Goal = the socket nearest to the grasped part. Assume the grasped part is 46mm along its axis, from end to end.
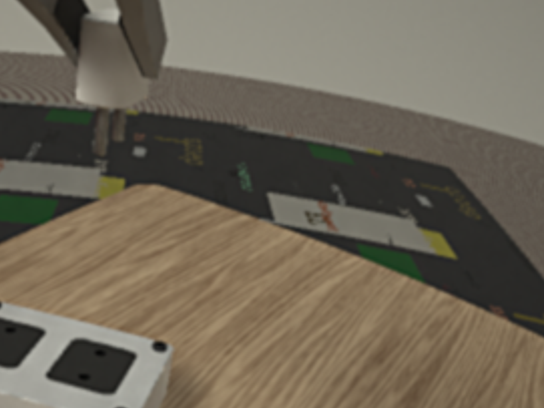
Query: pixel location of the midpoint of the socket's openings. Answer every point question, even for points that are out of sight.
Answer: (92, 364)

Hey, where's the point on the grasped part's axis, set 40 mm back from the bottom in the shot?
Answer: (118, 33)

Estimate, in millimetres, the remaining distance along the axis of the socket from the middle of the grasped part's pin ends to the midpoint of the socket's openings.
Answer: 87 mm

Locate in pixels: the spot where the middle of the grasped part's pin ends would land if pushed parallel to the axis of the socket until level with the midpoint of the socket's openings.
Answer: (88, 359)

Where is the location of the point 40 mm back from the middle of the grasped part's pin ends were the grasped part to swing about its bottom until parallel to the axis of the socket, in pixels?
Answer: (118, 33)

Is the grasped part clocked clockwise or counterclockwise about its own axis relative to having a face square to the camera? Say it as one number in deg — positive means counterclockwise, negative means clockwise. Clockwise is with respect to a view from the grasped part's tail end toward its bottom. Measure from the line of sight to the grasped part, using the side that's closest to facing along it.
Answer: -16.7

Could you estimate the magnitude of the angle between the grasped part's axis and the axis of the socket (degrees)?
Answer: 0.0 deg
